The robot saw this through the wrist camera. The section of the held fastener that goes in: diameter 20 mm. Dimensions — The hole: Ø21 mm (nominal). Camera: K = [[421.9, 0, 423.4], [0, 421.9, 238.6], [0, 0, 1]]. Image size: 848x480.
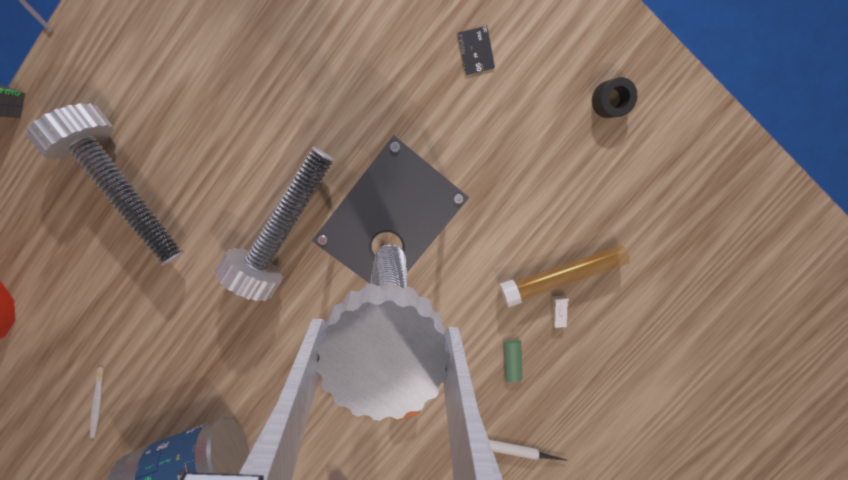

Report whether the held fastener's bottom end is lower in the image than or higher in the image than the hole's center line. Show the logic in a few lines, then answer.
Leading end at [390, 258], hole at [386, 247]
Gap along the axis ≈ 21.6 mm
Pushed straight in, it lands at [390, 250]
Its miss has a component of 2.8 px toward the bottom of the picture
Scale that way ≈ 1.41 px/mm
Offset = 2.8 / 1.41 = 2.0 mm
=> lower

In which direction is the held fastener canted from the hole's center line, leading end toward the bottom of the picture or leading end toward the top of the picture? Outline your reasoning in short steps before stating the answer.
Leading end at [390, 258]
50 mm back along its center line: [388, 287]
If it were straight, that would be at [388, 284]
The difference has a component of 3.6 px toward the bottom of the picture
At about 1.82 px/mm, that's 3.6 / 1.82 = 2.0 mm
Its back end leans asin(2.0 / 50) = 2° that way, so its leading end points toward the top of the picture
=> up

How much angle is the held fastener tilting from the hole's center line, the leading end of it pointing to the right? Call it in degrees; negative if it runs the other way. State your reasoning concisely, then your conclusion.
Leading end at [390, 258]
50 mm back along its center line: [388, 287]
If it were straight, that would be at [388, 284]
The difference has a component of 0.2 px to the right
At about 1.92 px/mm, that's 0.2 / 1.92 = 0.1 mm
Its back end leans asin(0.1 / 50) = 0° that way
=> 0
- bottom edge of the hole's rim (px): [387, 262]
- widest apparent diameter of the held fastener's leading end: 28 px
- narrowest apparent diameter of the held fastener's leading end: 27 px
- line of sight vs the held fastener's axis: 18°
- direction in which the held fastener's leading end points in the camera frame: [-0.06, -0.26, 0.96]
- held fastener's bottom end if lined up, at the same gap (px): [385, 255]
